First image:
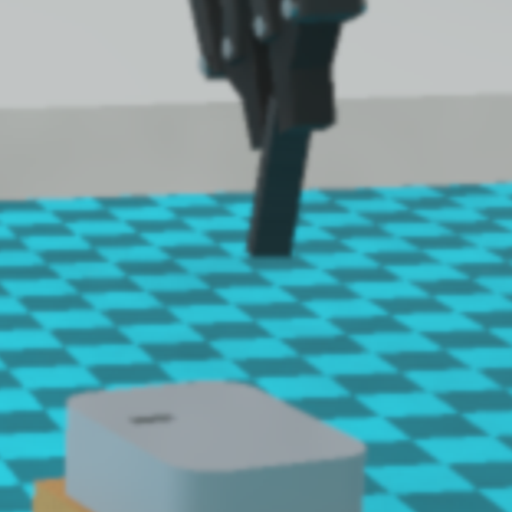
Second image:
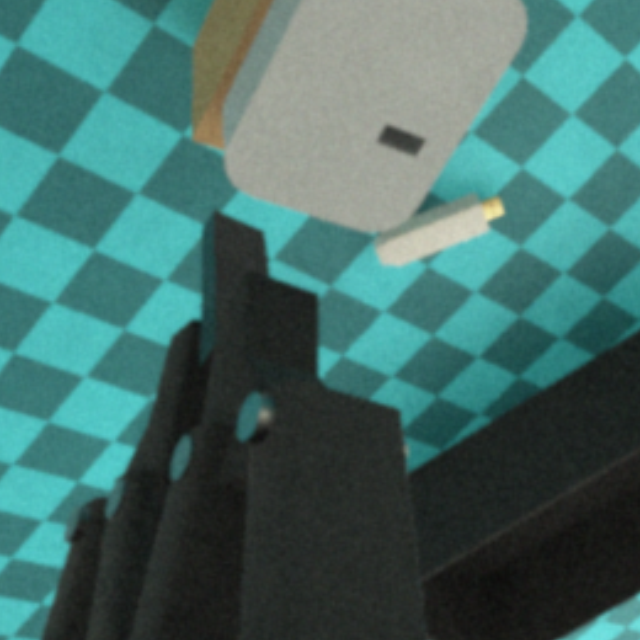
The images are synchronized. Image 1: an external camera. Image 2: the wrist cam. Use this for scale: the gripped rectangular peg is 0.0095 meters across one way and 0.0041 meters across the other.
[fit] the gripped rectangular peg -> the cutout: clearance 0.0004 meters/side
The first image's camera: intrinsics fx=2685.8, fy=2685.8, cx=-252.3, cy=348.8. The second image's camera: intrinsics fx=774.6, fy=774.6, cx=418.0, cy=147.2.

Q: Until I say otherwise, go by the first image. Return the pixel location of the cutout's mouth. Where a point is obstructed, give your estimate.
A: [152, 419]

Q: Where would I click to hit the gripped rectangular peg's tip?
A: [268, 254]

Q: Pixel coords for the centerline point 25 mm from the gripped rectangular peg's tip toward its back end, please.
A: [285, 147]

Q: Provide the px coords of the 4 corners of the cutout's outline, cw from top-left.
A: [126, 418], [168, 414], [179, 419], [136, 424]

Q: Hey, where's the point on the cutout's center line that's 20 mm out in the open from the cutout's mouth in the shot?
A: [155, 330]

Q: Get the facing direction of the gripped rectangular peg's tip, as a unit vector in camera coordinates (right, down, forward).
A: [-0.09, 0.94, 0.34]

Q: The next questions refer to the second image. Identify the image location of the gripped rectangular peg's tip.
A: [233, 229]

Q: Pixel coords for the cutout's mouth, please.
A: [401, 140]

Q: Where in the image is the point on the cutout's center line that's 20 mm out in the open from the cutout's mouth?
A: [423, 192]

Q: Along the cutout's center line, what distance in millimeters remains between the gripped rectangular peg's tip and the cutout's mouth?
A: 31.3 mm

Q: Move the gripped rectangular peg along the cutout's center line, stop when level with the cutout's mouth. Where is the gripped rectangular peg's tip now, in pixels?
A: [228, 137]

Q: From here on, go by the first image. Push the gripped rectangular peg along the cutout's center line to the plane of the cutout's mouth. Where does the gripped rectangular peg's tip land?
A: [262, 389]

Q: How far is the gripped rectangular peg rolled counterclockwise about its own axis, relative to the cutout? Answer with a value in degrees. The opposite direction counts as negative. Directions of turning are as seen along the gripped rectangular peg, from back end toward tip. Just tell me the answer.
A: -6

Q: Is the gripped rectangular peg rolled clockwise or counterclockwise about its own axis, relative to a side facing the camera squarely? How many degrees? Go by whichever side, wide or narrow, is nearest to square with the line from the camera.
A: Hard to tell from this view: somewhere between 4 degrees counterclockwise and 40 degrees counterclockwise. I'd look again from closer, or from another side.

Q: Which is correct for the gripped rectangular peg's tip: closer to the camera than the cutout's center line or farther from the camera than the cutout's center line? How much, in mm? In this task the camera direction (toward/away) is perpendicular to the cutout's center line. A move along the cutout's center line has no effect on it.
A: Farther, 27.9 mm

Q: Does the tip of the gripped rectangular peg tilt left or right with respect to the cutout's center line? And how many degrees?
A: Left, 6 degrees

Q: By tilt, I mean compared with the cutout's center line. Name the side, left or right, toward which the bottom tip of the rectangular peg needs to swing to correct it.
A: right

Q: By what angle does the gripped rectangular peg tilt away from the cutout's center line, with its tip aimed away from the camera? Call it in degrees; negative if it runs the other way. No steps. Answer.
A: 4

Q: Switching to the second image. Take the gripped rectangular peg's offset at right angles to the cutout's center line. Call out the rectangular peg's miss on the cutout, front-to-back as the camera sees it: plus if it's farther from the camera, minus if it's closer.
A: -10.9 mm

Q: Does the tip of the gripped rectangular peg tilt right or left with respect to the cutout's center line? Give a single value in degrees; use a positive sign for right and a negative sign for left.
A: -2
